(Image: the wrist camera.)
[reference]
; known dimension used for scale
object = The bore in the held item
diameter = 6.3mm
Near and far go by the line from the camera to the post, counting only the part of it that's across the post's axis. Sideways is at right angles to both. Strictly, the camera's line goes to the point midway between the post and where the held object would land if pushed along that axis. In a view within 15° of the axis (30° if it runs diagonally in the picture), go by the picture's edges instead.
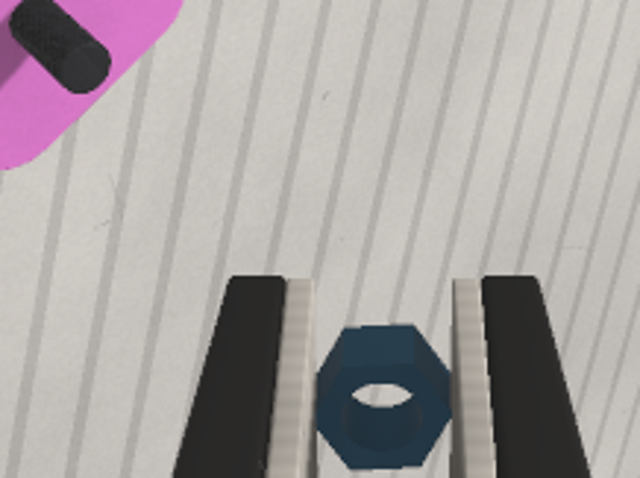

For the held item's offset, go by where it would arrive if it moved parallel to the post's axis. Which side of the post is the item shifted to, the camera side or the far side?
The far side, 5.0 mm.

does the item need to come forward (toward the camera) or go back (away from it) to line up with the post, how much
forward, 5.0 mm

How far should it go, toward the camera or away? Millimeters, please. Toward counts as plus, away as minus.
+5.0 mm

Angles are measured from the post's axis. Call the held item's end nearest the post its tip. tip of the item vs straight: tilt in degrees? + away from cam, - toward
+22°

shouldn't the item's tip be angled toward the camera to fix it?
yes

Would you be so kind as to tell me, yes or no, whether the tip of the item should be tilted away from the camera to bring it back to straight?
No

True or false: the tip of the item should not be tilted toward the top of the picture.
True

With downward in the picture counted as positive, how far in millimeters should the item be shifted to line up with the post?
-1.5 mm

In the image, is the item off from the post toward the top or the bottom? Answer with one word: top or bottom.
bottom

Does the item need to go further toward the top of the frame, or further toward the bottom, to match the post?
Further toward the top
